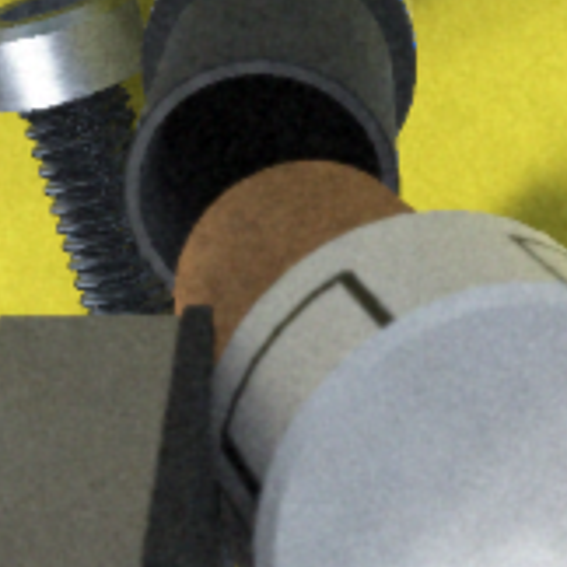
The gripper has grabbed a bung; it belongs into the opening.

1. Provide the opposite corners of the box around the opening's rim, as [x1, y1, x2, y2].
[137, 73, 384, 310]

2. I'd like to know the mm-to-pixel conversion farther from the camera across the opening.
10.3

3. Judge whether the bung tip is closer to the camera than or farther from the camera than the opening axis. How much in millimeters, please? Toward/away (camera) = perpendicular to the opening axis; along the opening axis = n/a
Closer, 0.6 mm

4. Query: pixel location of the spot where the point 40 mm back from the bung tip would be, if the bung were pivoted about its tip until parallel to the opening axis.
(285, 506)

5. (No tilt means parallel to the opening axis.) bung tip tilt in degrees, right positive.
-18.5

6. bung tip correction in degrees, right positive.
18.5

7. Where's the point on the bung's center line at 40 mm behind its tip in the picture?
(485, 504)

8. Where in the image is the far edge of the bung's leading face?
(288, 404)

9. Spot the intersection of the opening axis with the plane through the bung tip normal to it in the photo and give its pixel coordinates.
(248, 286)

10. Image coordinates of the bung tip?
(300, 285)

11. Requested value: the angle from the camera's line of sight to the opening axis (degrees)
17.8°

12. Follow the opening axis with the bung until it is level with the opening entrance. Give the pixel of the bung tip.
(307, 193)

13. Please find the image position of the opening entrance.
(261, 194)

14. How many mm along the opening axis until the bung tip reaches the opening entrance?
24.8 mm

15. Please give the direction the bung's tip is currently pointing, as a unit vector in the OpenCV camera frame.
[-0.31, -0.39, 0.87]
